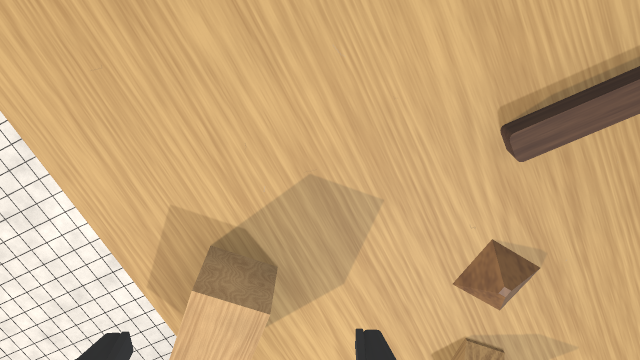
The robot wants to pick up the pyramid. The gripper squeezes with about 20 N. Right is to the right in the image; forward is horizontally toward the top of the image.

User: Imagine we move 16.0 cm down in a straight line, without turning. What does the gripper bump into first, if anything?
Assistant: Nothing
